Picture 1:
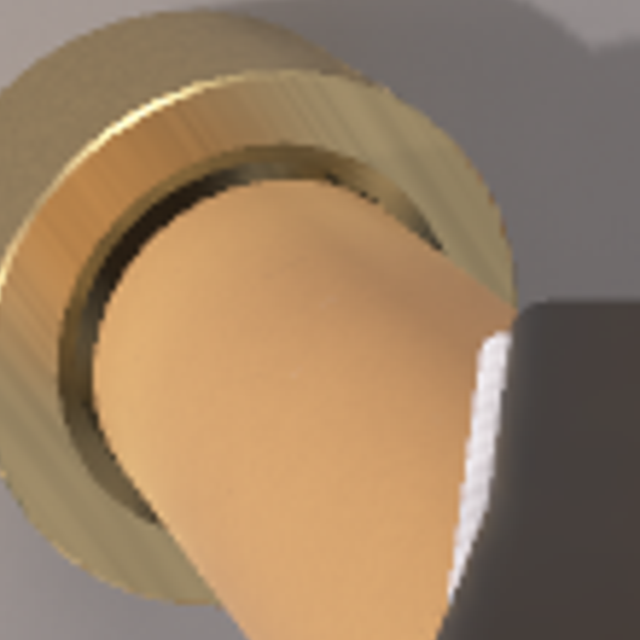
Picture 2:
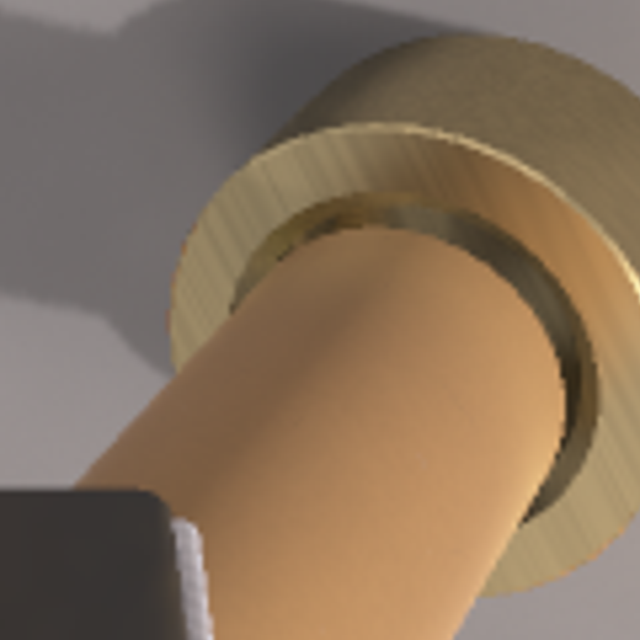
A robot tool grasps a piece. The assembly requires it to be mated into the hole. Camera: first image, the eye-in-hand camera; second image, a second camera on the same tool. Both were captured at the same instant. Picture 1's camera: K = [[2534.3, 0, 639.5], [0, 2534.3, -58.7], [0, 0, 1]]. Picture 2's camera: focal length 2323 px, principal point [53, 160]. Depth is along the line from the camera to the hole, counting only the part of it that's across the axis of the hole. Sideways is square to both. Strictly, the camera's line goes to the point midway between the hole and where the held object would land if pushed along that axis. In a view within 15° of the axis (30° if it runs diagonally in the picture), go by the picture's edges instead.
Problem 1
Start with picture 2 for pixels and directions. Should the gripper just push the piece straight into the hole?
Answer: Yes. It's lined up and straight, so guide it straight in.
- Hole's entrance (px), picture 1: [262, 344]
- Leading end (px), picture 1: [272, 354]
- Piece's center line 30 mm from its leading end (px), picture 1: [408, 491]
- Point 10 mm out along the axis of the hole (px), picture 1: [302, 385]
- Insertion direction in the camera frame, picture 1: [-0.44, -0.18, 0.88]
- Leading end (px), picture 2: [397, 383]
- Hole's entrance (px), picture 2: [406, 370]
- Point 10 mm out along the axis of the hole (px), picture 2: [368, 423]
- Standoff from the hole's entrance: 2.5 mm
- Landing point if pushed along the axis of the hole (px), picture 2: [406, 370]
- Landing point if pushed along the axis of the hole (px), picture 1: [262, 344]
